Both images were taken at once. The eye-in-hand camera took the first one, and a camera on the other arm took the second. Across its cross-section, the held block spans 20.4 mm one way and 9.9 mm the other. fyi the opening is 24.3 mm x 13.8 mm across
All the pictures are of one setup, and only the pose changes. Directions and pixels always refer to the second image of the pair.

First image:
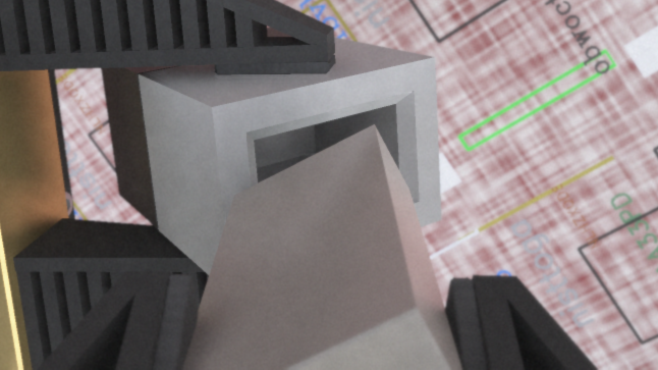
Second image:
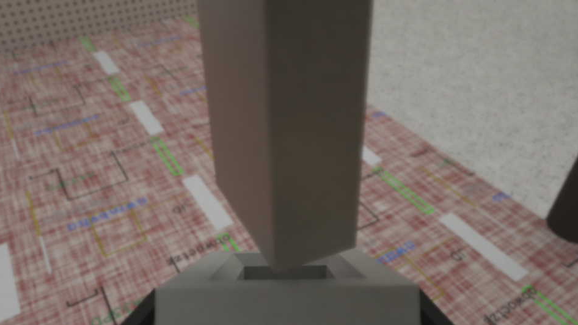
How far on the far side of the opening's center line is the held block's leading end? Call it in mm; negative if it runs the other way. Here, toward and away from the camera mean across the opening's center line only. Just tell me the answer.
-7.6
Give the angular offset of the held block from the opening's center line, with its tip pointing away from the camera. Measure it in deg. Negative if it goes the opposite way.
32.9
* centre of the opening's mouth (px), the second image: [285, 263]
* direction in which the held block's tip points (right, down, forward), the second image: [0.02, 0.87, 0.49]

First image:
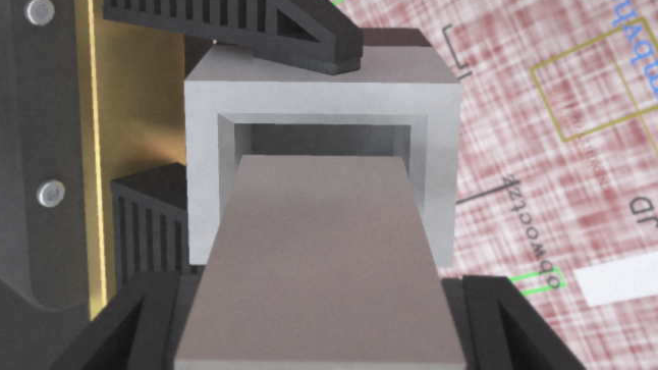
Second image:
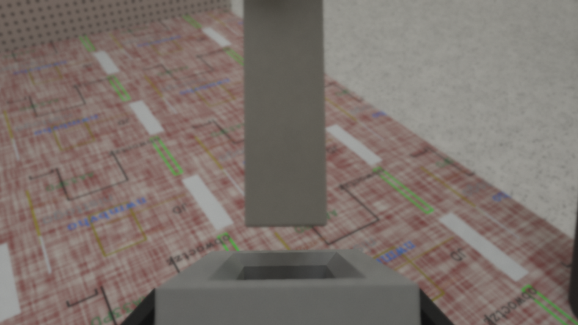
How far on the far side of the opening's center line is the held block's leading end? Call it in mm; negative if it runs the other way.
0.0
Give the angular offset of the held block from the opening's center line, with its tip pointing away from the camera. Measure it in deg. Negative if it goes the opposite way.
0.0
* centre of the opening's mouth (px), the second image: [285, 263]
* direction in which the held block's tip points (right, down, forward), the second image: [0.01, 1.00, -0.06]

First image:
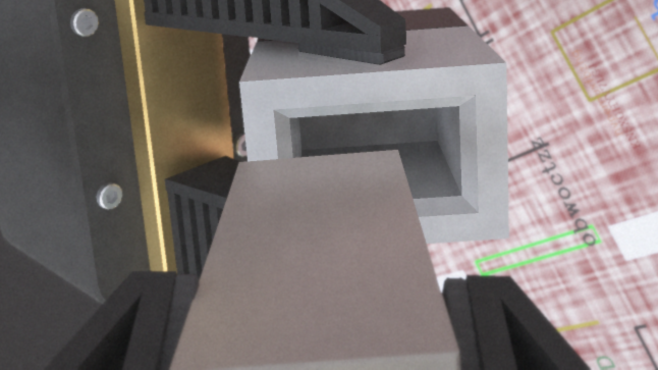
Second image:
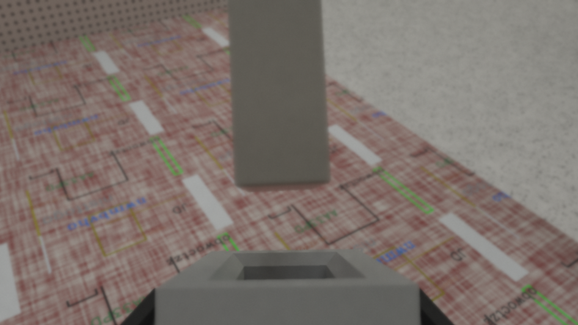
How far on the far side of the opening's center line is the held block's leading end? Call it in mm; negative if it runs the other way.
-8.0
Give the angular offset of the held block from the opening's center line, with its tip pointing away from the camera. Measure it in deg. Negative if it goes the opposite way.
0.0
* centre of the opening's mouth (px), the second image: [285, 263]
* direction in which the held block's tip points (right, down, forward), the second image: [0.05, 1.00, -0.06]
